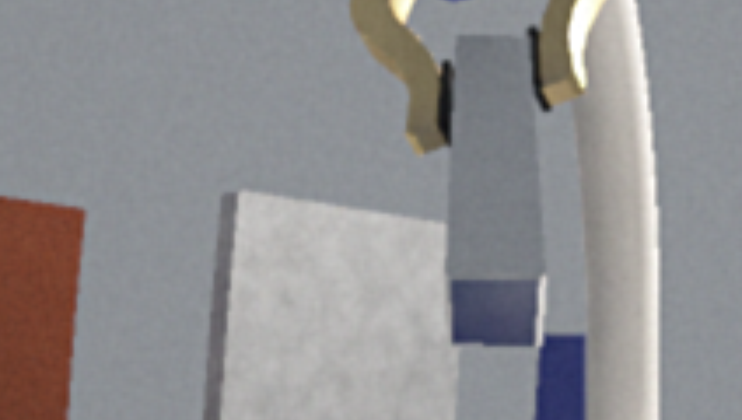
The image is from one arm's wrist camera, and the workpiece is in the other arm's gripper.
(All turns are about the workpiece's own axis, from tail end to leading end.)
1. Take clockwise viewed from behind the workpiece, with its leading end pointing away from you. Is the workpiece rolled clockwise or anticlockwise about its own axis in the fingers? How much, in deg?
25° anticlockwise
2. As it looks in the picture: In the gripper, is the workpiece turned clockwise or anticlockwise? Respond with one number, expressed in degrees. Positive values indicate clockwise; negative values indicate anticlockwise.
25
